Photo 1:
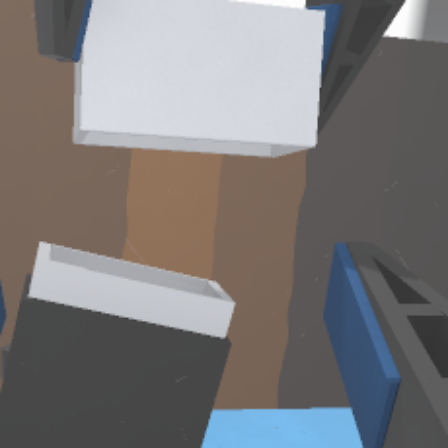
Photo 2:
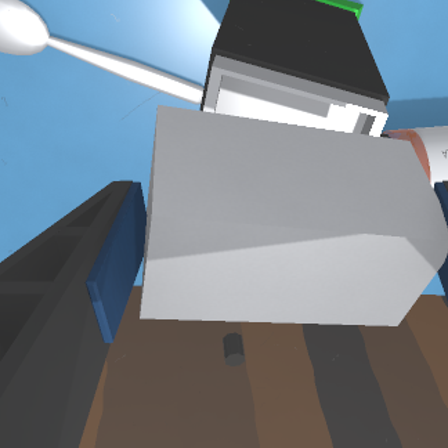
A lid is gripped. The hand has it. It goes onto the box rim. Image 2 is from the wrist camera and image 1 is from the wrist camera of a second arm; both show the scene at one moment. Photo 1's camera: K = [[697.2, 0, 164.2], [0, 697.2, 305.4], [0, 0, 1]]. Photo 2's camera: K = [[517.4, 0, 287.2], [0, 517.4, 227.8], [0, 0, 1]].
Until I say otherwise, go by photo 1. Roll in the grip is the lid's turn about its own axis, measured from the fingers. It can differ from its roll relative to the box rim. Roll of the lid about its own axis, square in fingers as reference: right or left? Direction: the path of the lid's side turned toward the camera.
Left
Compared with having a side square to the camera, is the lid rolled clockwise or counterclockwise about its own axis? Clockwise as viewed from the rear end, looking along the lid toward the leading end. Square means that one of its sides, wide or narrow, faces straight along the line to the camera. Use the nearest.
Counterclockwise
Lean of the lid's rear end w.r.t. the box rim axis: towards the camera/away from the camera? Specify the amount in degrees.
6.7 deg away
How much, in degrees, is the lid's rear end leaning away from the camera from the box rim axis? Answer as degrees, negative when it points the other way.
6.7
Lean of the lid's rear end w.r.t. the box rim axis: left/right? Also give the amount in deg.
12.0 deg left
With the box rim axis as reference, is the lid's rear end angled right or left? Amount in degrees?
12.0 deg left
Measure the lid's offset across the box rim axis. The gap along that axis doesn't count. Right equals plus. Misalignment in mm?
6 mm
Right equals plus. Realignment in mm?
-6 mm
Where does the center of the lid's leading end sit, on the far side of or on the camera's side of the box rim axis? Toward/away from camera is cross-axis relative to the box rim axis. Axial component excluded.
Camera's side
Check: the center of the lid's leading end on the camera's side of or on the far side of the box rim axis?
Camera's side
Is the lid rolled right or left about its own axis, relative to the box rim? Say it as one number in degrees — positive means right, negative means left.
1.3
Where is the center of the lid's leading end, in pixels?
(188, 145)
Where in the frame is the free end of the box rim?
(134, 271)
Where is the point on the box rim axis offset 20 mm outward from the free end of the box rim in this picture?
(151, 202)
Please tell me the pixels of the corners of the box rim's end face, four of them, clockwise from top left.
(39, 241), (215, 281), (235, 302), (36, 258)
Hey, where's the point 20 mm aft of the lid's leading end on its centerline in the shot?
(192, 68)
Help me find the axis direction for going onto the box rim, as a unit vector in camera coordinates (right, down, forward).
[-0.25, 0.94, 0.22]
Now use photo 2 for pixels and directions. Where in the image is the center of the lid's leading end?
(276, 174)
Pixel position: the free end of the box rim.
(290, 129)
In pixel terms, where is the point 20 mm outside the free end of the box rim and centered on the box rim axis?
(291, 160)
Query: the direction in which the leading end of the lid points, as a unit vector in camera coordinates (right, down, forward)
[-0.14, -0.73, 0.67]
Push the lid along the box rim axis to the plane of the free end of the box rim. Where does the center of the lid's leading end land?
(278, 112)
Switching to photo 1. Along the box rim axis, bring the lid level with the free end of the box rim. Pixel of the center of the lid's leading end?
(153, 278)
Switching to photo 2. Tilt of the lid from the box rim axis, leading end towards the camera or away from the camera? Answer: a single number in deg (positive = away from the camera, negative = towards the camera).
-11.0
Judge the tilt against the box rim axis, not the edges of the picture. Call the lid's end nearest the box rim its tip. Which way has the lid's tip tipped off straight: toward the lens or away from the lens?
Toward the lens, by 11.0°.
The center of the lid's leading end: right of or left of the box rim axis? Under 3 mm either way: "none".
Left
